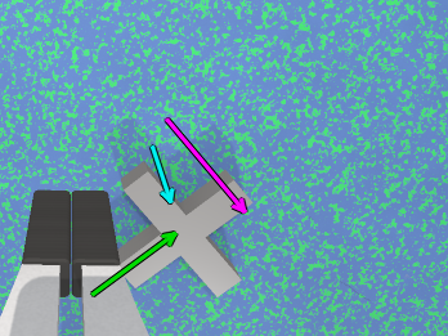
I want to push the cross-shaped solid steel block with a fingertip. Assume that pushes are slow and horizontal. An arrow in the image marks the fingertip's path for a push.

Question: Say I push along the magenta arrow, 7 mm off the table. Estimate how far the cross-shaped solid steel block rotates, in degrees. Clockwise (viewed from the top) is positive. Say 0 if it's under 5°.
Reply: 32
